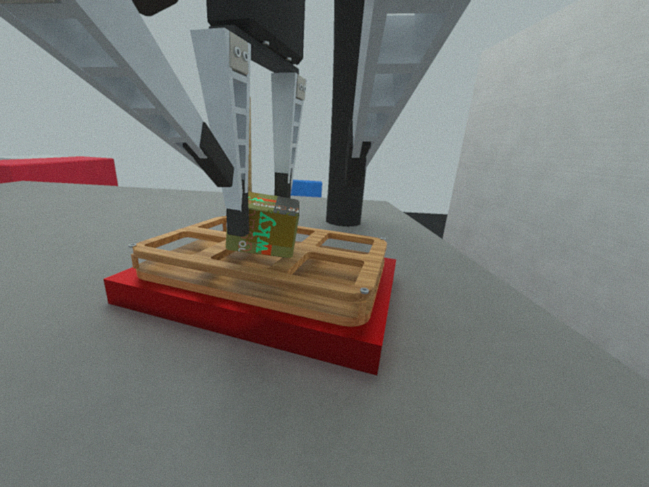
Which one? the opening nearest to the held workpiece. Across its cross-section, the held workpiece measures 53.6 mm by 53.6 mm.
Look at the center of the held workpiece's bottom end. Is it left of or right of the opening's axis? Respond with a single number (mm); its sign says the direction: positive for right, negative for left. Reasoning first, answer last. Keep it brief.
Leading end at [262, 242], opening at [253, 253]
Gap along the axis ≈ 12.2 mm
Pushed straight in, it lands at [262, 255]
Its miss has a component of 9.4 px right
Scale that way ≈ 1.15 px/mm
Offset = 9.4 / 1.15 = 8.2 mm
Final answer: +8.2

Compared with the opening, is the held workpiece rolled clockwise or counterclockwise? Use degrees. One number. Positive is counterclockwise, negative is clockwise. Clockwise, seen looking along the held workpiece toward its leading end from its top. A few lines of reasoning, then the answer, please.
Across its leading end, its midline runs from [232, 237] to [292, 246]
Matched to the opening, that would run from [236, 234] to [290, 250]
So it's rolled about 22° counterclockwise
Final answer: +22

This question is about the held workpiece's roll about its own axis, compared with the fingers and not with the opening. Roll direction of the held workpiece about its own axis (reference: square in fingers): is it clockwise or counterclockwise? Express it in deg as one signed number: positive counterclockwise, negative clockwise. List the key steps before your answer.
Across its leading end, its midline runs from [232, 237] to [292, 246]
Square in the fingers, that would run from [237, 234] to [289, 250]
So it's rolled about 24° counterclockwise
Final answer: +24

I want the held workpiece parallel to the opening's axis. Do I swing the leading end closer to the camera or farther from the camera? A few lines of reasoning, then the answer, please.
If it were straight, the held workpiece would be seen about 71° from end-on
It's seen about 68° from end-on
Its top leans 71 - 68 = 3° closer to the camera, so its leading end points farther from the camera
Final answer: Closer

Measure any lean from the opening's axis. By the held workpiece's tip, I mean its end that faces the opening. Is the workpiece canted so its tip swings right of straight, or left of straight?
Left

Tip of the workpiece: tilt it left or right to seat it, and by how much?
Right by 6°

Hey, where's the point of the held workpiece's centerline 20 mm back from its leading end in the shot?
[265, 220]

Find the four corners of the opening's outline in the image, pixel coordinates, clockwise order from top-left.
[207, 258], [243, 240], [293, 248], [266, 269]

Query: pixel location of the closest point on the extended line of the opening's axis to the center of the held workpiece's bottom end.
[253, 240]

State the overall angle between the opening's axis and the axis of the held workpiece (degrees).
7
